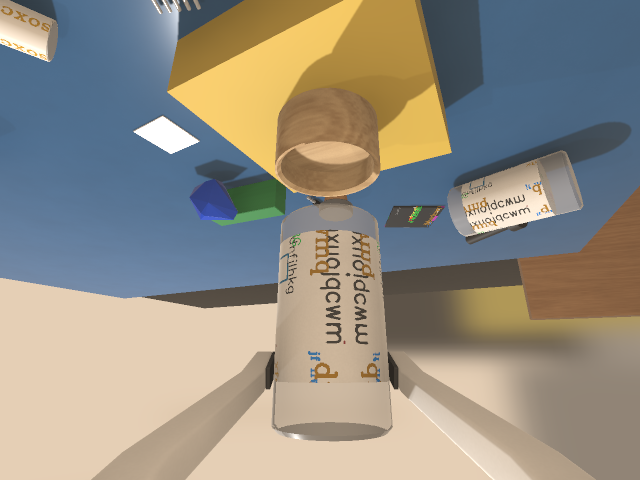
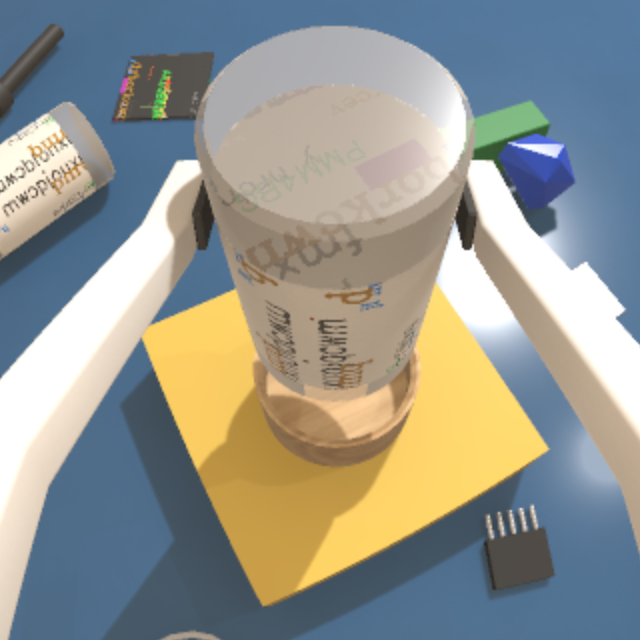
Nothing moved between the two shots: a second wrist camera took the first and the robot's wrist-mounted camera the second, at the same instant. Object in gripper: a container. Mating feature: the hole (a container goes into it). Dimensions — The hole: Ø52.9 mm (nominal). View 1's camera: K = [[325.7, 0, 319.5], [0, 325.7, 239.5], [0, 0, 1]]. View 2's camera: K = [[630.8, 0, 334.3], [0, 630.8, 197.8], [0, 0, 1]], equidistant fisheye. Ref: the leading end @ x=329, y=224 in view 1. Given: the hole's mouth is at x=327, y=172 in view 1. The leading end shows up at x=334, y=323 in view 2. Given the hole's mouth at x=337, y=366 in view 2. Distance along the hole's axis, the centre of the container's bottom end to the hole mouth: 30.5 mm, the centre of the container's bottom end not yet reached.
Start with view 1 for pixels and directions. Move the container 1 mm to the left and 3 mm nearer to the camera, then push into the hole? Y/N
No. Swing the container's rear end 2.1° further from the camera, pivoting on its leading end. Then make that move, and guide it straight in.
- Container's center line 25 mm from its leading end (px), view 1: x=329, y=268
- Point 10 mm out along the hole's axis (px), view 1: x=327, y=188
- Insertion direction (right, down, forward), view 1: [0.00, -0.94, 0.34]
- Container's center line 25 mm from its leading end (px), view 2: x=334, y=288
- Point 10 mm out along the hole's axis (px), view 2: x=337, y=356
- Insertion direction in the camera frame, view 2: [0.00, 0.59, 0.81]
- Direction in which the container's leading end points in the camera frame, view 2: [0.00, 0.56, 0.83]
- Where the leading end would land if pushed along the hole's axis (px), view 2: x=334, y=359
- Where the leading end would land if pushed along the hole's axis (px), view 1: x=329, y=175
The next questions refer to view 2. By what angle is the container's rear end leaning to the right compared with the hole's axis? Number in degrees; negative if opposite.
-0.2
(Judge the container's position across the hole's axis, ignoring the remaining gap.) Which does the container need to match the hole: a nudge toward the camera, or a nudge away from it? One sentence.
It needs a nudge toward the camera.
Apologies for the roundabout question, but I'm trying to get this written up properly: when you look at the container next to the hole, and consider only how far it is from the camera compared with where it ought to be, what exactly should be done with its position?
Move it closer to the camera
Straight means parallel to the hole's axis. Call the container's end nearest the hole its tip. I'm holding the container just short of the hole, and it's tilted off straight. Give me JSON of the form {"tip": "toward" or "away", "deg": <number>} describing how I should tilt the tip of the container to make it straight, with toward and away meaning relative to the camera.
{"tip": "toward", "deg": 2.2}
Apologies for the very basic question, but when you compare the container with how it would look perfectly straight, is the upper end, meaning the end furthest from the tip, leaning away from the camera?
No
